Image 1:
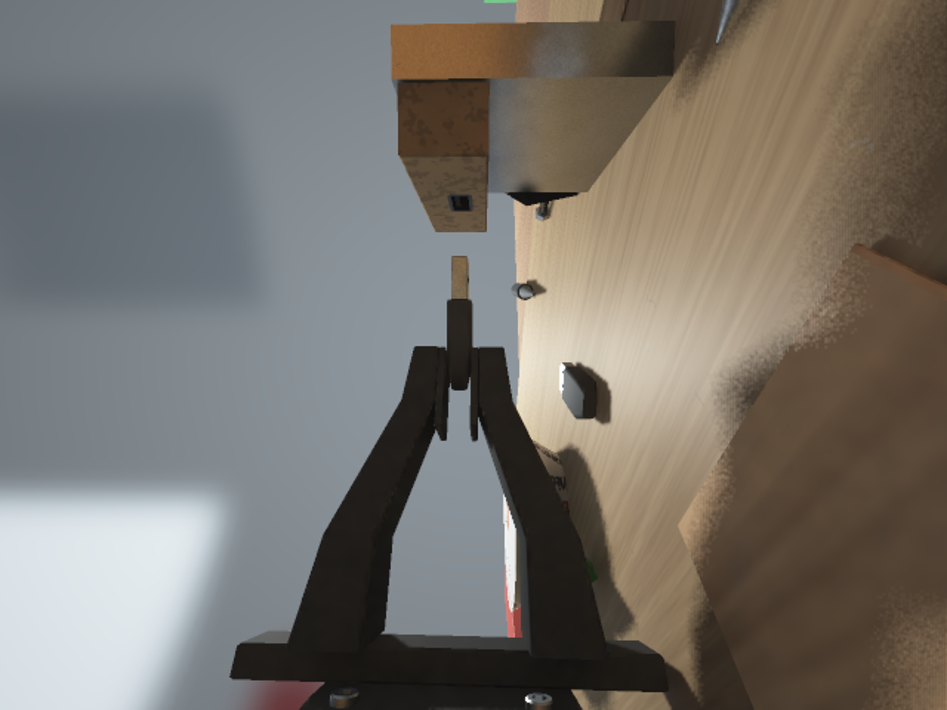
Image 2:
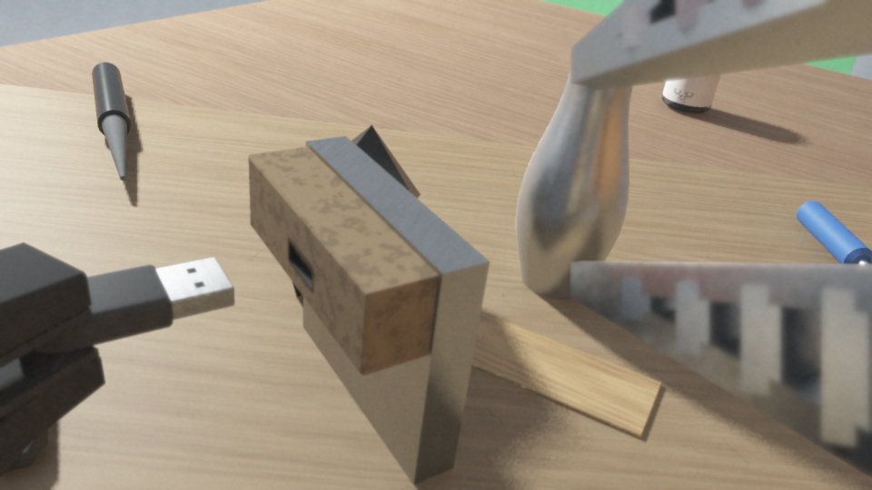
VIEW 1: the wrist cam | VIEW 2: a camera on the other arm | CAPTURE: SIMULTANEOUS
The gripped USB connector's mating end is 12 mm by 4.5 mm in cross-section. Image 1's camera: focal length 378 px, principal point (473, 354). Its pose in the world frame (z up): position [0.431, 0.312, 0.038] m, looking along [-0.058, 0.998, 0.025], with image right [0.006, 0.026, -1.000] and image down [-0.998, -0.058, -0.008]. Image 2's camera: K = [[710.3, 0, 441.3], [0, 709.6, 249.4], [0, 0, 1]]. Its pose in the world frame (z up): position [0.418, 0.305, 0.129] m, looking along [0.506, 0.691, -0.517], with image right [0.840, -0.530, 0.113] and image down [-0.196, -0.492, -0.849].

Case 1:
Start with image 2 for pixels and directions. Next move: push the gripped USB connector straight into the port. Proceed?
Yes. It's lined up and straight, so slide it straight in.
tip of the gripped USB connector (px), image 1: (460, 259)
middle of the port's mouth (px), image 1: (460, 203)
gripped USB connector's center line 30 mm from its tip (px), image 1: (460, 362)
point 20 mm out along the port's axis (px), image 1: (460, 273)
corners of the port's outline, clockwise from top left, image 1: (450, 195), (468, 195), (469, 210), (454, 210)
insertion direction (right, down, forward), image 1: [0.01, -1.00, -0.06]
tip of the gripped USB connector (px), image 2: (225, 280)
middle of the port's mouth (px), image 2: (300, 264)
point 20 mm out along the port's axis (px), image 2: (205, 285)
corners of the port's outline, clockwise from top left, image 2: (289, 240), (312, 269), (311, 288), (289, 259)
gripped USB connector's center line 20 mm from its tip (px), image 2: (118, 304)
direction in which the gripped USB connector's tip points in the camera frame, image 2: [0.84, -0.20, 0.51]
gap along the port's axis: 16 mm
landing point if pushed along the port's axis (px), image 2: (300, 264)
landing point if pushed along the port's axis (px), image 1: (460, 203)
